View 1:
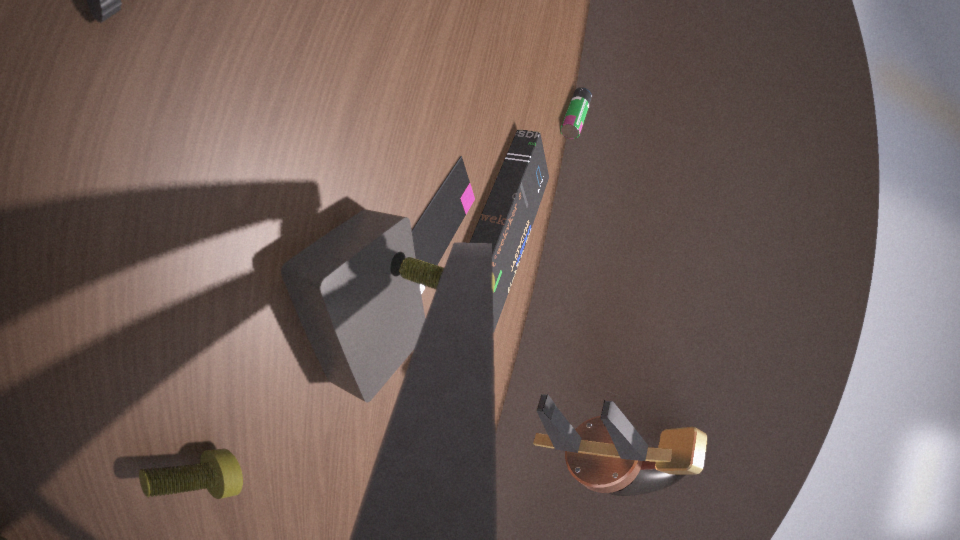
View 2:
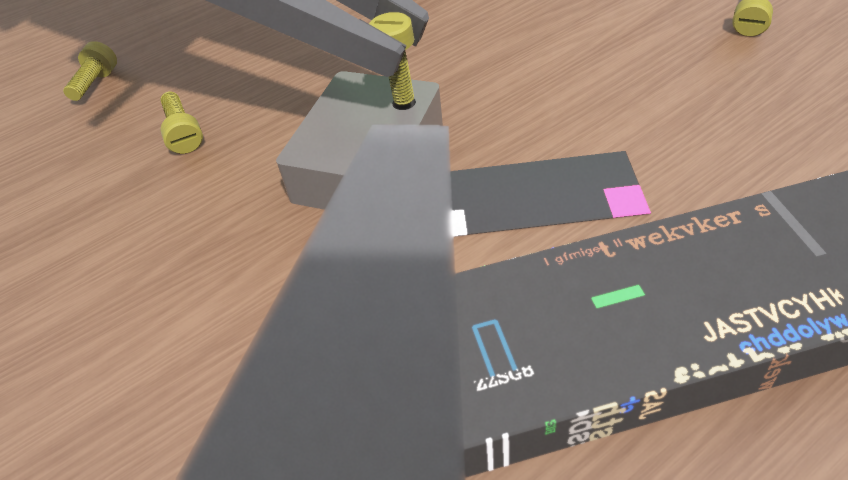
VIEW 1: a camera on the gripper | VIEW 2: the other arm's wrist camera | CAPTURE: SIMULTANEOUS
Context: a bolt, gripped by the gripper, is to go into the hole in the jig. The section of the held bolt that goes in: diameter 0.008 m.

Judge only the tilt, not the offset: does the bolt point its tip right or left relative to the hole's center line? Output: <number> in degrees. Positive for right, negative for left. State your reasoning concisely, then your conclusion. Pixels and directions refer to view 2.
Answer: Tip at [403, 98]
30 mm back along its center line: [389, 25]
If it were straight, that would be at [393, 25]
The difference has a component of 4.2 px left
At about 2.95 px/mm, that's 4.2 / 2.95 = 1.4 mm
Its back end leans asin(1.4 / 30) = 3° that way, so its tip points right
=> 3
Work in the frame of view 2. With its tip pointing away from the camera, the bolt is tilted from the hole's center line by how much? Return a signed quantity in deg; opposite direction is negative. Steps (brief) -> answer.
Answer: Tip at [403, 98]
30 mm back along its center line: [389, 25]
If it were straight, that would be at [393, 25]
The difference has a component of 1.4 px farther from the camera
At about 1.55 px/mm, that's 1.4 / 1.55 = 0.9 mm
Its back end leans asin(0.9 / 30) = 2° that way, so its tip points closer to the camera
=> -2
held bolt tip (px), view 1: [406, 267]
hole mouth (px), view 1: [398, 264]
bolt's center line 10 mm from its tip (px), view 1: [429, 275]
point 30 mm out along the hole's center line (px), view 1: [474, 285]
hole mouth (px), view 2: [404, 102]
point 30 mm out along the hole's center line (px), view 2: [393, 31]
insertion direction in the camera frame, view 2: [0.10, 0.67, 0.74]
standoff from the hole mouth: 2.8 mm
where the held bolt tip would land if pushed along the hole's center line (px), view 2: [404, 104]
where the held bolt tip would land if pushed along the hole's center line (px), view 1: [400, 265]
